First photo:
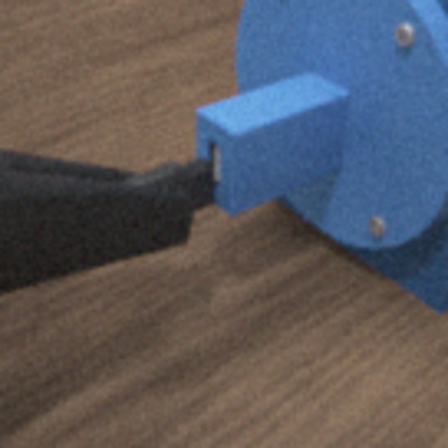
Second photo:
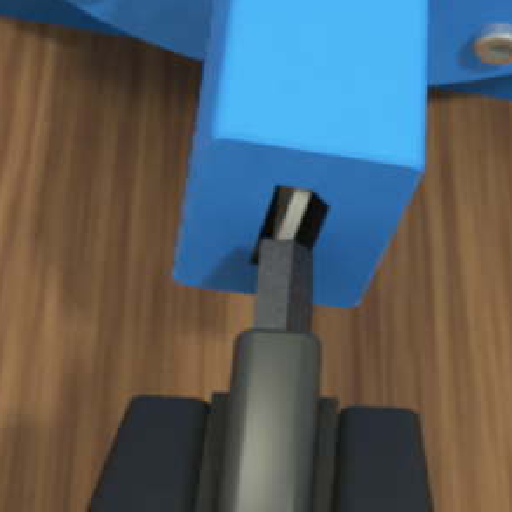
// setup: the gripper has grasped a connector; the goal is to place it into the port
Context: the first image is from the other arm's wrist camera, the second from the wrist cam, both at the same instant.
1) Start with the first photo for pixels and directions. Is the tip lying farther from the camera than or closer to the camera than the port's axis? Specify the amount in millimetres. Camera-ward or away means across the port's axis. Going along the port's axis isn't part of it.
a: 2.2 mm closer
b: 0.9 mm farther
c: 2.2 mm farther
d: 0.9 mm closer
c
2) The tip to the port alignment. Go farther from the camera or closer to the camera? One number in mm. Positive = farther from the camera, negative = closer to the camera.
-2.2
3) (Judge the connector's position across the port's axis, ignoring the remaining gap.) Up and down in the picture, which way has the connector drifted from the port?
Down
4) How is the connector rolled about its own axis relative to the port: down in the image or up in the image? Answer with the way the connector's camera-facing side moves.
up
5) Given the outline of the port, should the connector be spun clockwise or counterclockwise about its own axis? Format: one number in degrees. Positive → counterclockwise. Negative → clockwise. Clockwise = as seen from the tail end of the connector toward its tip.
-10.5
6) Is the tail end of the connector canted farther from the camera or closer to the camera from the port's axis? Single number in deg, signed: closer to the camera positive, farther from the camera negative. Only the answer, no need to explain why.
0.0
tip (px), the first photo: (209, 181)
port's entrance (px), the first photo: (213, 164)
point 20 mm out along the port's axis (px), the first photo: (154, 187)
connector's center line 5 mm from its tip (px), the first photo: (195, 187)
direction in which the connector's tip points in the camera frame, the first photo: [0.76, -0.38, 0.53]
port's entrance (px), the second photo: (290, 230)
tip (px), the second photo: (288, 276)
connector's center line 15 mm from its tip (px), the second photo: (273, 443)
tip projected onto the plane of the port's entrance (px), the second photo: (290, 255)
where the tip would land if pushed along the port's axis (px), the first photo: (215, 179)
